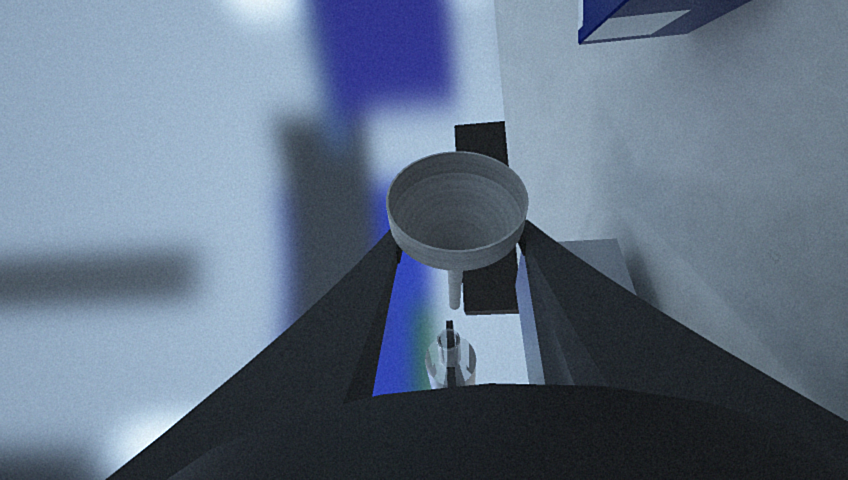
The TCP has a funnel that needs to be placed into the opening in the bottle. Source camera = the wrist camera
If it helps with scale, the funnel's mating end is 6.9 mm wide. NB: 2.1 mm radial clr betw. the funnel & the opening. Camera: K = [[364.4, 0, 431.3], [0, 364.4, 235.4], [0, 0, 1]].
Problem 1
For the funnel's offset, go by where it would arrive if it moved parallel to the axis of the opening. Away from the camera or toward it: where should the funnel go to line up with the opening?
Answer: Toward it

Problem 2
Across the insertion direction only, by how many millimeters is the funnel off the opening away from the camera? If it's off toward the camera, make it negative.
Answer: +1 mm

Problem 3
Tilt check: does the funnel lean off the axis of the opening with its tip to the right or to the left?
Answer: left

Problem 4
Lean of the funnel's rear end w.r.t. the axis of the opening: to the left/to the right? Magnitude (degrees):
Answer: 2° right

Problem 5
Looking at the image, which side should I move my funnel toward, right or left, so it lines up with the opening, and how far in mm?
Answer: Left, 5 mm

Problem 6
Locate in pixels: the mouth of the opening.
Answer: (448, 339)

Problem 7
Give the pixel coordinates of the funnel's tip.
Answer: (454, 304)

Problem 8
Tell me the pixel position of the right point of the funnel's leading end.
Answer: (460, 304)

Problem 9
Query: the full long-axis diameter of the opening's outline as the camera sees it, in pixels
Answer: 19

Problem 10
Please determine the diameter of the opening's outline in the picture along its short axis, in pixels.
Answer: 18

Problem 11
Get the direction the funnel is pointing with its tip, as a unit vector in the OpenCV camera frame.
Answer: [0.04, 0.63, 0.77]

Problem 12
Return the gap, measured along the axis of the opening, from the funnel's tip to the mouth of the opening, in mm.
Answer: 38

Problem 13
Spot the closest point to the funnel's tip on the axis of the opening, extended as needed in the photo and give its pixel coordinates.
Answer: (445, 307)

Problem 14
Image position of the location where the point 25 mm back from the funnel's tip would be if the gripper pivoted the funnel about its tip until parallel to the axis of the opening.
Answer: (452, 277)

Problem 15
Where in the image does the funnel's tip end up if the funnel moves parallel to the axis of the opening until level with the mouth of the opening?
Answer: (456, 336)
